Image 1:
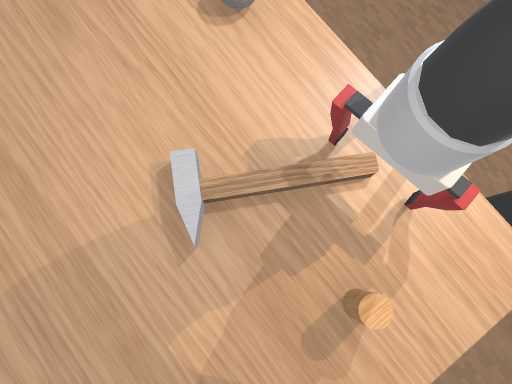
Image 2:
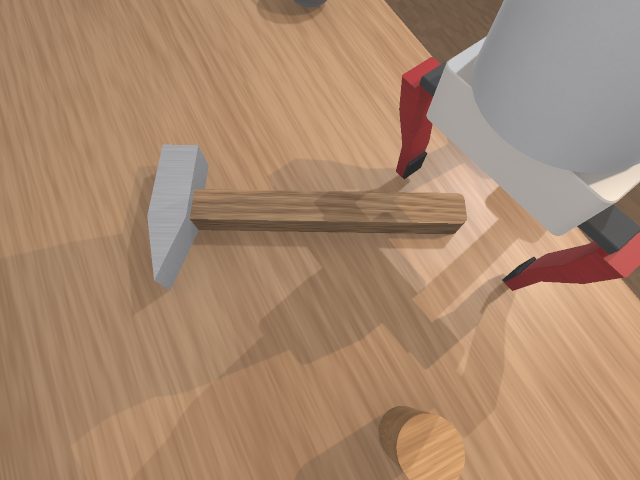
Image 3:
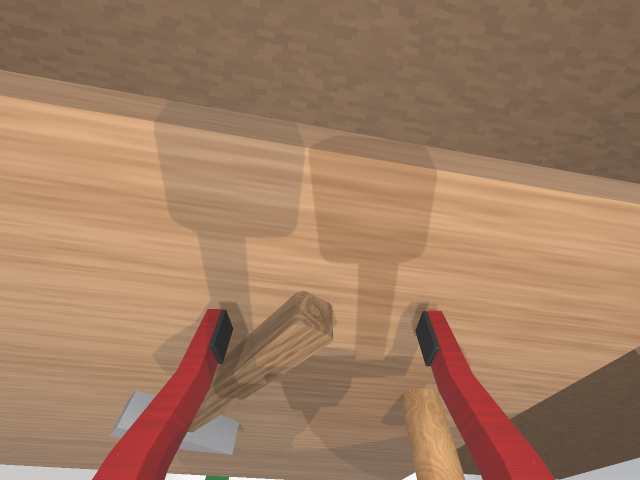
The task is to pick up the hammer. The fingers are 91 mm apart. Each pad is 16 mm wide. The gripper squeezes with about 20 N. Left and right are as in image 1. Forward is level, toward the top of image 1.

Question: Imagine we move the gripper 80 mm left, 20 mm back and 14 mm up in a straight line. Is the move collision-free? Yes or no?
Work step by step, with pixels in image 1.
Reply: Path of the gripper's tip: (373, 169) to (298, 185)
Height above the table: 10 mm to 24 mm
Nothing is in the way.
Answer: Yes
